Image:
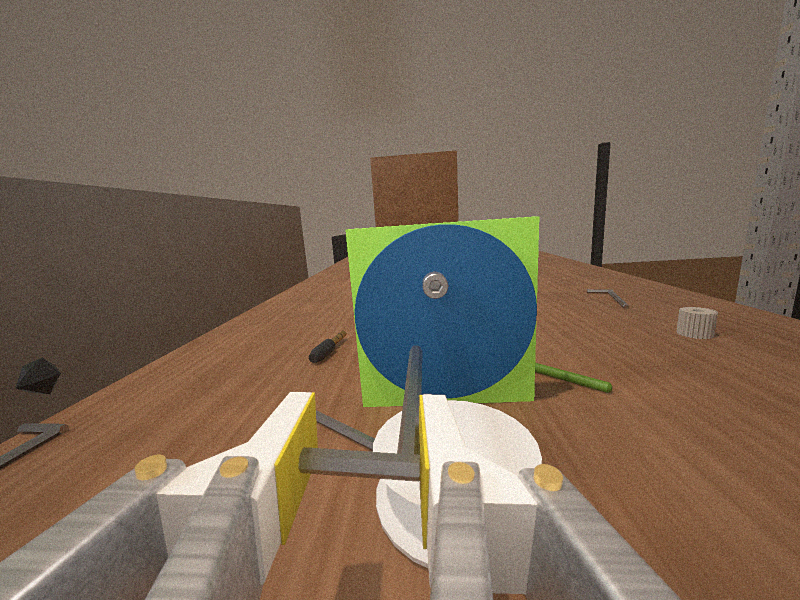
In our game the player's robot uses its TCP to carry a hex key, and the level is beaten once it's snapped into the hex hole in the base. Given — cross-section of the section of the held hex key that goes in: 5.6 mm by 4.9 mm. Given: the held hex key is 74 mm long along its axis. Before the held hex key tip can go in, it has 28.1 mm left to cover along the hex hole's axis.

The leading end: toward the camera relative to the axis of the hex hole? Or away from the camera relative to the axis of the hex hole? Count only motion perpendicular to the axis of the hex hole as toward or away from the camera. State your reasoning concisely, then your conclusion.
Leading end at [416, 350], hex hole at [435, 286]
Gap along the axis ≈ 28.1 mm
Pushed straight in, it lands at [415, 329]
Its miss has a component of 39.8 px away from the camera
Scale that way ≈ 1.87 px/mm
Offset = 39.8 / 1.87 = 21.3 mm
Answer: away

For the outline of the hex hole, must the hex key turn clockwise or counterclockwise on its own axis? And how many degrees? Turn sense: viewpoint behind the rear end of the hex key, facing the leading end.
counterclockwise, 4 degrees

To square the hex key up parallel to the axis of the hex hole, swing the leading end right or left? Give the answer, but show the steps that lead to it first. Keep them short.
Leading end at [416, 350]
50 mm back along its center line: [411, 414]
If it were straight, that would be at [418, 415]
The difference has a component of 6.8 px left
At about 3.38 px/mm, that's 6.8 / 3.38 = 2.0 mm
Its rear end leans asin(2.0 / 50) = 2° that way, so its leading end points right
Answer: left

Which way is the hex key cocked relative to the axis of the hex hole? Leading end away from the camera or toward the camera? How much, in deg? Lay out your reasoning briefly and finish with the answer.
Leading end at [416, 350]
50 mm back along its center line: [411, 414]
If it were straight, that would be at [418, 415]
The difference has a component of 2.1 px toward the camera
At about 3.05 px/mm, that's 2.1 / 3.05 = 0.7 mm
Its rear end leans asin(0.7 / 50) = 1° that way, so its leading end points away from the camera
Answer: away, 1 degree
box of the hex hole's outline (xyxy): [429, 281, 441, 291]
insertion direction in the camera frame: [0.05, -0.23, 0.97]
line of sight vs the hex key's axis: 22 degrees
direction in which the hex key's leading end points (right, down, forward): [0.09, -0.22, 0.97]
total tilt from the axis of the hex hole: 2 degrees
